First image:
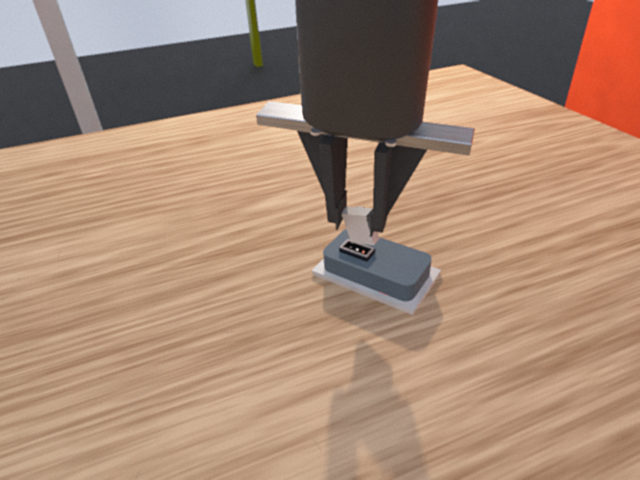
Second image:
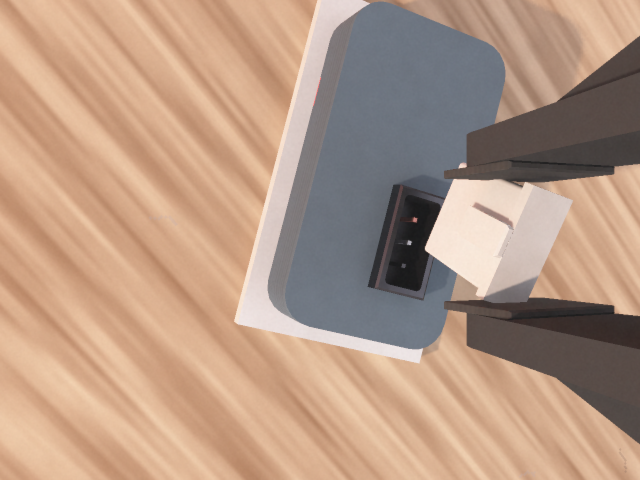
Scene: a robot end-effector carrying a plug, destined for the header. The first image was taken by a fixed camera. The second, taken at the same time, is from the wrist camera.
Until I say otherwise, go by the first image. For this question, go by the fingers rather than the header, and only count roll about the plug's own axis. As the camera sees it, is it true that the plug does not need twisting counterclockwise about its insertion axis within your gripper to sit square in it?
No

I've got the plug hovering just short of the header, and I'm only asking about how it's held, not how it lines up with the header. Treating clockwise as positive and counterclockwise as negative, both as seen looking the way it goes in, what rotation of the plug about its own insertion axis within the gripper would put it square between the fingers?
-15.7°

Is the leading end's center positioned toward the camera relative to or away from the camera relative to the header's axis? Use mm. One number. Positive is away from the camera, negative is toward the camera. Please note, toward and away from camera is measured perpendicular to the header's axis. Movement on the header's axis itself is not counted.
-4.9

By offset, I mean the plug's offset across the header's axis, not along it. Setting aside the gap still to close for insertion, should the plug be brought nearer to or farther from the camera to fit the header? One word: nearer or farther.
farther

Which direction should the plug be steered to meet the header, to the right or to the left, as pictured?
It should be steered to the left.

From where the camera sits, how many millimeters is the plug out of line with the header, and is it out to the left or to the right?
4.5 mm, to the right

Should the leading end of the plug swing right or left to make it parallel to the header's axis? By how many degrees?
left, 14.9°

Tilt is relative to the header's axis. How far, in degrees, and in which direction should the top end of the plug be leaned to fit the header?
14.9° to the right

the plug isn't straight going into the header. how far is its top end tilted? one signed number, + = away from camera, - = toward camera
+3.7°

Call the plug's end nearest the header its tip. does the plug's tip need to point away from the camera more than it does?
yes

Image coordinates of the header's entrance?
[357, 247]

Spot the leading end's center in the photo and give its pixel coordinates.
[365, 240]

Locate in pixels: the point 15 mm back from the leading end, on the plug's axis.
[358, 218]

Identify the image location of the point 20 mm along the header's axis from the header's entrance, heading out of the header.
[356, 219]

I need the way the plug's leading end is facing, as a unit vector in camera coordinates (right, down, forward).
[0.30, 0.81, 0.50]

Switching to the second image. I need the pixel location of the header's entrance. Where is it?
[413, 243]

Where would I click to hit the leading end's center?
[457, 211]

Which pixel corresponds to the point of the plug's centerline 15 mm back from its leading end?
[509, 240]

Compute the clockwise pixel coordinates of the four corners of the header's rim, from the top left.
[406, 193], [441, 204], [419, 292], [384, 283]

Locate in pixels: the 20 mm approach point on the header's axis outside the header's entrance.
[474, 250]

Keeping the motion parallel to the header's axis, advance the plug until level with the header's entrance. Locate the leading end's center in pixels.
[431, 211]

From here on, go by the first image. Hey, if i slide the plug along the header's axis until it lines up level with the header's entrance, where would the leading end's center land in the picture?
[364, 253]

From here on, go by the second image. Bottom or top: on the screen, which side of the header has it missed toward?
top

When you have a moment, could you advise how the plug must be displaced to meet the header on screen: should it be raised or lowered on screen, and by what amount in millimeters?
Lowered, 5.8 mm
